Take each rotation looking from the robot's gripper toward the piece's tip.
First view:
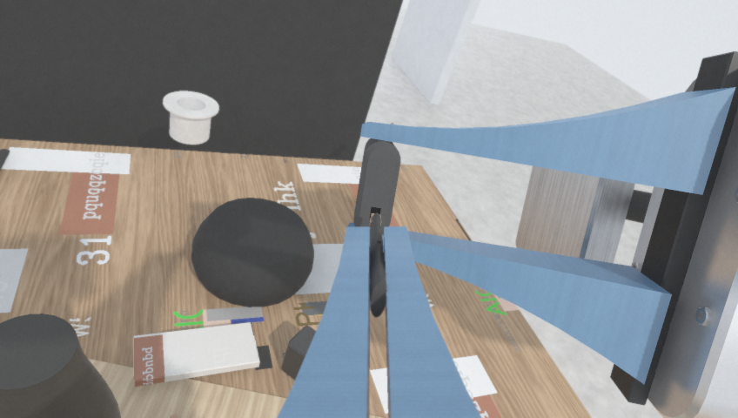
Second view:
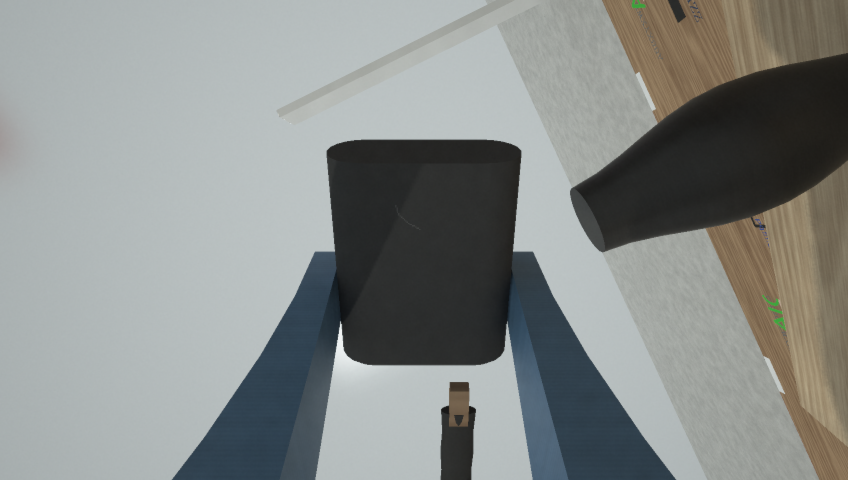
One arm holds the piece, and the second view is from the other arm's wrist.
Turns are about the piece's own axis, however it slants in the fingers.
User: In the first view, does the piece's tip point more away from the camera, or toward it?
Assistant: away
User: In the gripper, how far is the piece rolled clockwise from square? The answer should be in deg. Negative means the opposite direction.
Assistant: 9.7
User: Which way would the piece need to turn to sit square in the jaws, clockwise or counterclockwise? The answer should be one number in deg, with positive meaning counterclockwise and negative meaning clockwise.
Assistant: 9.7
